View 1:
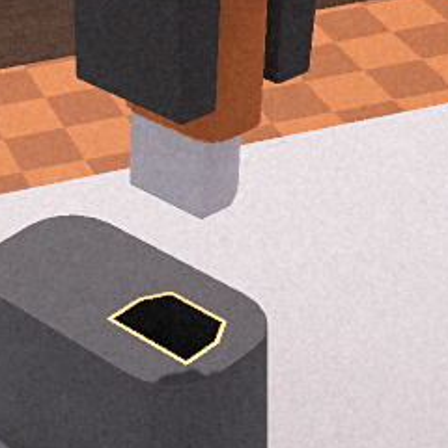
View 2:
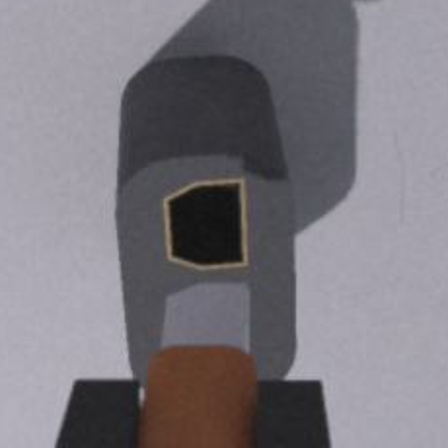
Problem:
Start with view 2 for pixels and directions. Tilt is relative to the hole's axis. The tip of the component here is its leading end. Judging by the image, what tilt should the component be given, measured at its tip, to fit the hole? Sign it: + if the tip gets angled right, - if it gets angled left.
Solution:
-6°
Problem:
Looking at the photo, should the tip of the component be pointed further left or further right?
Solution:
It should be pointed further left.
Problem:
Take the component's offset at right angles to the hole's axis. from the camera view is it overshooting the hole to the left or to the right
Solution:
to the left
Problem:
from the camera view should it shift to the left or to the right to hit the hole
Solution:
to the right
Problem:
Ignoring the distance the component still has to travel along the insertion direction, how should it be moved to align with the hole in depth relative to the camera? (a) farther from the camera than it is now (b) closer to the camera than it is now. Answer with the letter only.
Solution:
a
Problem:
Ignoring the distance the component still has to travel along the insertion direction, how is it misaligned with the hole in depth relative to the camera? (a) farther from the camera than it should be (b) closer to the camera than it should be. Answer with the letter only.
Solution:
b
